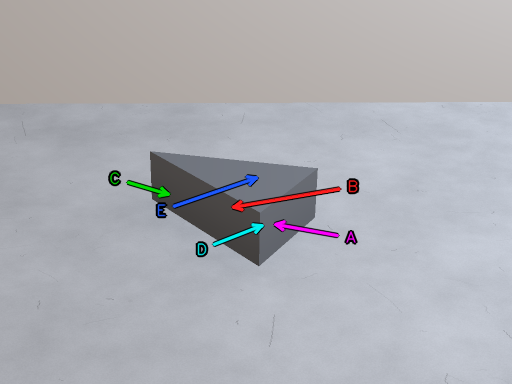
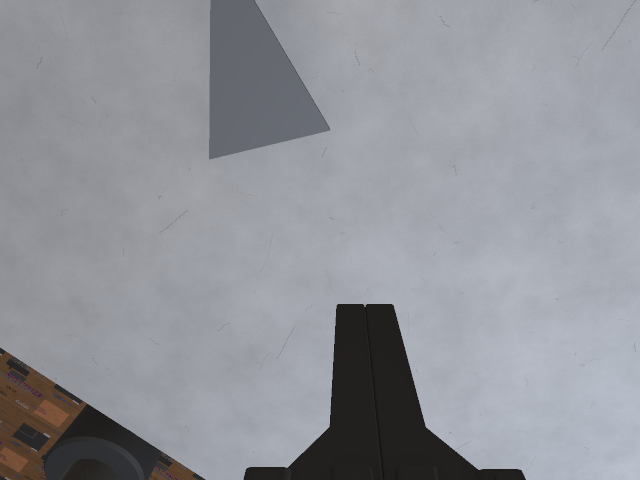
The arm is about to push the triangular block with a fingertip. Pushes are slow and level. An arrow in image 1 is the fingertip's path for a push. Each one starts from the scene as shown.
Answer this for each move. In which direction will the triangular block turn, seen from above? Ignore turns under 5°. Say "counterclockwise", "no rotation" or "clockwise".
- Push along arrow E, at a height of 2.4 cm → clockwise
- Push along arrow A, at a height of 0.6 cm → no rotation
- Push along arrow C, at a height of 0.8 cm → no rotation
